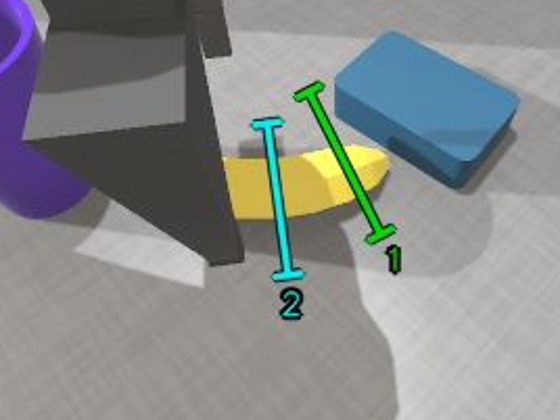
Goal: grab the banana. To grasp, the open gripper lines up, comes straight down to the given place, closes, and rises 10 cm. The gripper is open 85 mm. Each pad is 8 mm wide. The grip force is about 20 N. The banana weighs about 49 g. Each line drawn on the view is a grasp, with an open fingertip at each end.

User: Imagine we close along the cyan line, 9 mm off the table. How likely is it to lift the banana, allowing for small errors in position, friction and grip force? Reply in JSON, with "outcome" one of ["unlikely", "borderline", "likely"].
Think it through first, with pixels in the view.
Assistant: Open fingertips: [267, 123] and [288, 275]
Way in: clear.
The fingers overlap it by 17 mm from their tips.
Width at the pads: 31 mm
Once gripped, the pads press on it about 5° from head-on.
Weight: about 49 g
Center of mass: [276, 182], 4 mm horizontally from the middle of where it's gripped
The pads can hold that.
Answer: {"outcome": "likely"}
